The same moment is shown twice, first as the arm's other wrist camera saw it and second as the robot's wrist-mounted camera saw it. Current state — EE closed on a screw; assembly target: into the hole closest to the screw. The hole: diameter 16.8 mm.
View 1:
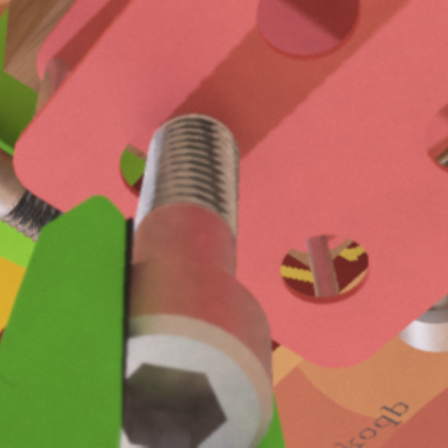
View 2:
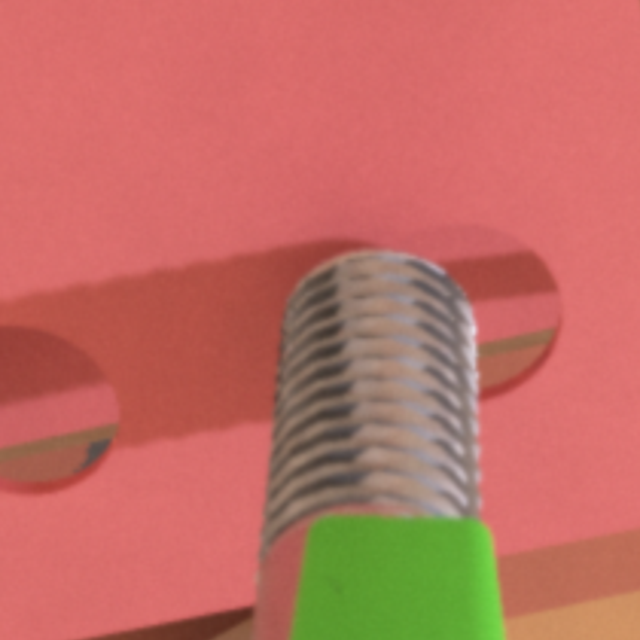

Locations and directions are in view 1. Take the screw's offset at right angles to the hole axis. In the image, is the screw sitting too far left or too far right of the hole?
Right

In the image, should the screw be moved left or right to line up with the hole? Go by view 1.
Left

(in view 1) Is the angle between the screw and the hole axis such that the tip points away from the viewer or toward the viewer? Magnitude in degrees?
6° away

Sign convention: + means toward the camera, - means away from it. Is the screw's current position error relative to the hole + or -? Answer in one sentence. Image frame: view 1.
The error is +.

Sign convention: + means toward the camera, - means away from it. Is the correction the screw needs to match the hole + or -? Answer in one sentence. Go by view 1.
The correction is -.

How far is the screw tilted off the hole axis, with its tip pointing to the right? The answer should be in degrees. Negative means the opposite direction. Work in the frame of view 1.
4

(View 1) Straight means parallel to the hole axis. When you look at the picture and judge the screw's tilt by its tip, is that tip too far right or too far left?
The tip is too far right.
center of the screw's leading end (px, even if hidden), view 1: (194, 151)
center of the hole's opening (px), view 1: (166, 167)
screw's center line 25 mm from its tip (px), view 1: (186, 226)
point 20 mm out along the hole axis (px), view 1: (165, 236)
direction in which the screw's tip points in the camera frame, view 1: [0.12, -0.42, 0.90]
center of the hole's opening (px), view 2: (457, 315)
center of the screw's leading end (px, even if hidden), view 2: (378, 323)
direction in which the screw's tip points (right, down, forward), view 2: [0.05, -0.61, 0.79]
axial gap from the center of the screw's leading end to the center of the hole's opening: 1.0 mm
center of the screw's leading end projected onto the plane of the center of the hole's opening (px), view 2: (378, 317)
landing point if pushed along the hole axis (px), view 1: (194, 148)

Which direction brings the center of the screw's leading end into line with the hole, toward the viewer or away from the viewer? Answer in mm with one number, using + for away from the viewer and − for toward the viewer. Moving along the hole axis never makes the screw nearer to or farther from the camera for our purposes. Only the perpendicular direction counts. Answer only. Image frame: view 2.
-0.1
